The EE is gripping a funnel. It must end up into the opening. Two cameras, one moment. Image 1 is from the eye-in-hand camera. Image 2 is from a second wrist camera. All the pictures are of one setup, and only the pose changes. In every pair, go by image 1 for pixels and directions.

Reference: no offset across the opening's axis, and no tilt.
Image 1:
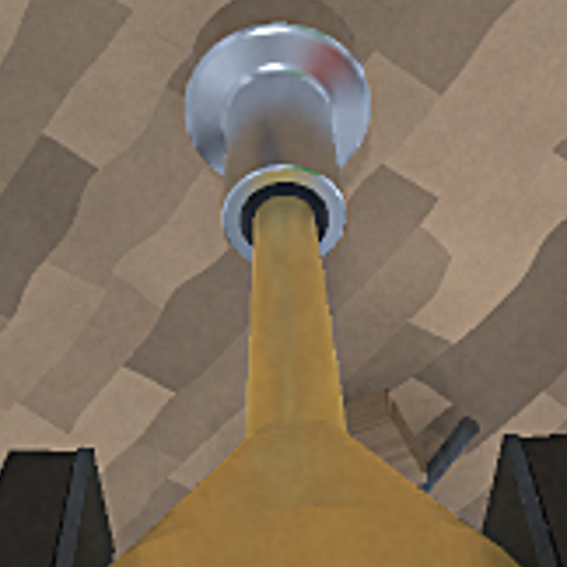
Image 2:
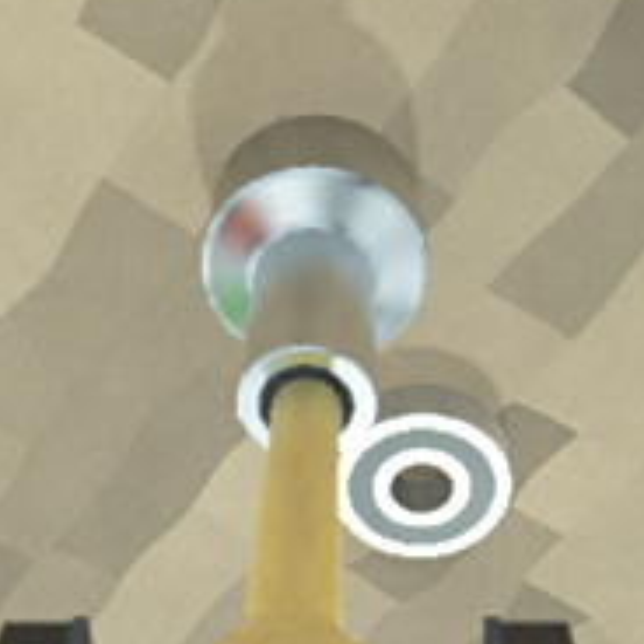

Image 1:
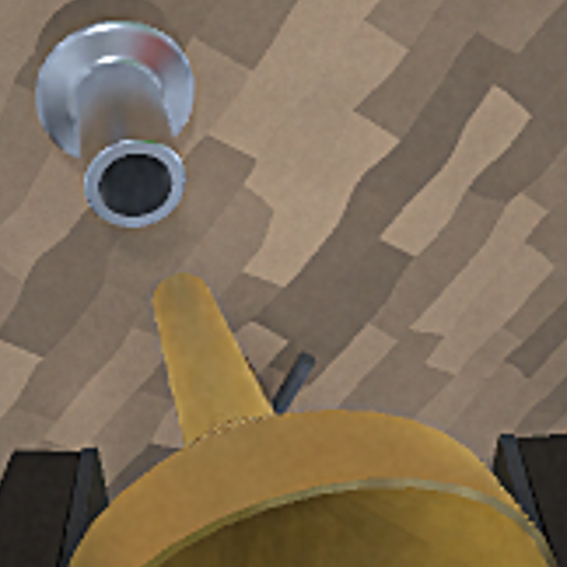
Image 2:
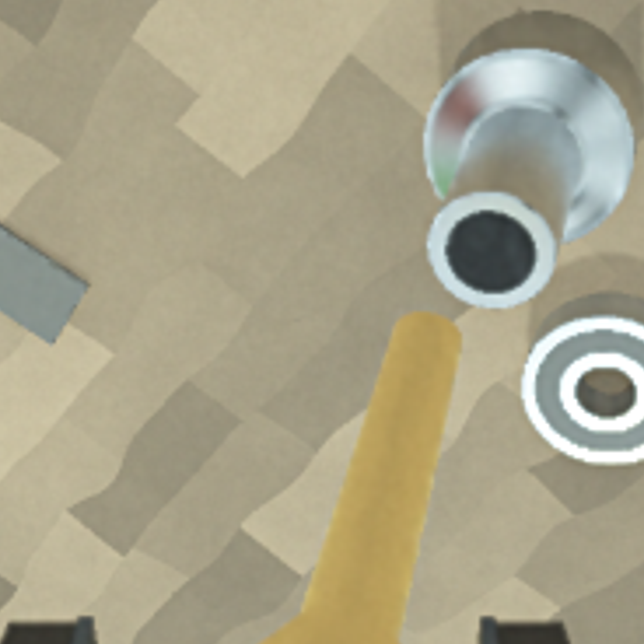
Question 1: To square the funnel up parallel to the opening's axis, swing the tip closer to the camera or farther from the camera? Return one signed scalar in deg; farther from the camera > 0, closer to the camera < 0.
-16
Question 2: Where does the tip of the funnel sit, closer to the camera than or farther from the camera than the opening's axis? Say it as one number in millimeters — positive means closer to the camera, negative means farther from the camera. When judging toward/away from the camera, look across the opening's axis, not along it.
-3.2
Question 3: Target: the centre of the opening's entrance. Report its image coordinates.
[135, 185]
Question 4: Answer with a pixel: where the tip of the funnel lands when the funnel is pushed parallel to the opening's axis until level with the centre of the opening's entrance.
[154, 196]

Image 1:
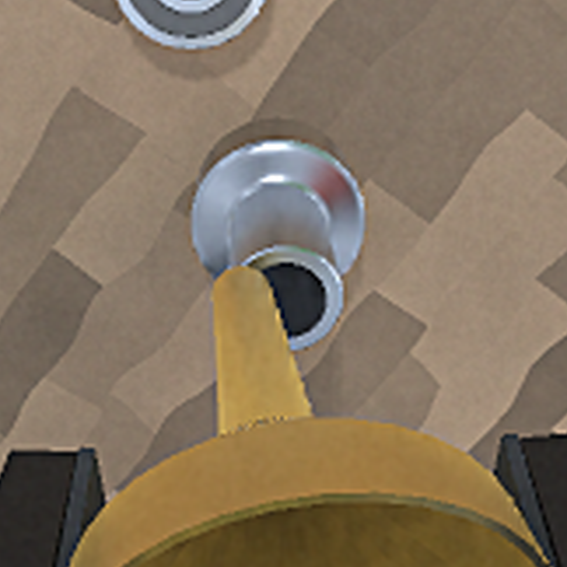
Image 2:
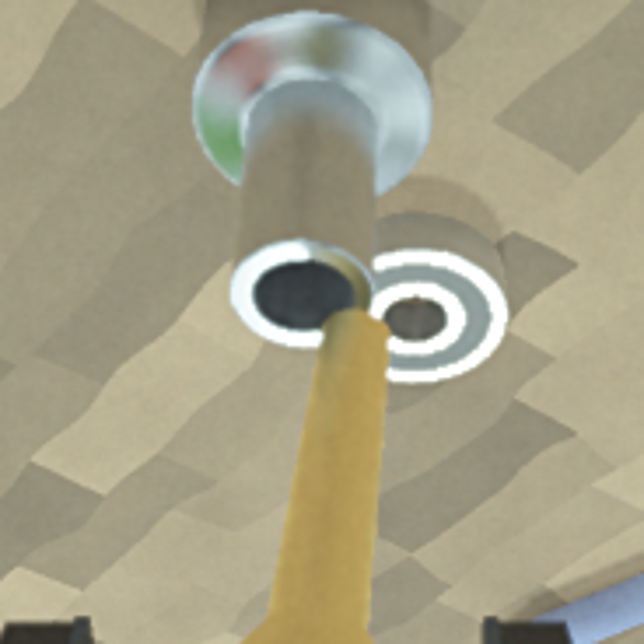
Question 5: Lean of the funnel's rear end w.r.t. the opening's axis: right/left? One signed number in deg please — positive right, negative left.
+5
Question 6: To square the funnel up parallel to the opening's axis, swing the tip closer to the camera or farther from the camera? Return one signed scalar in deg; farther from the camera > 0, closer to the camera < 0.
0
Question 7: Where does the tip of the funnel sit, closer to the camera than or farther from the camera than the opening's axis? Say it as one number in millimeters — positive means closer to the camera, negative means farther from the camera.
+3.4
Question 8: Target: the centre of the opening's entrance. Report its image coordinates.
[285, 301]
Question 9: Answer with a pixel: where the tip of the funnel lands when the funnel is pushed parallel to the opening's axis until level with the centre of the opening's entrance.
[241, 284]
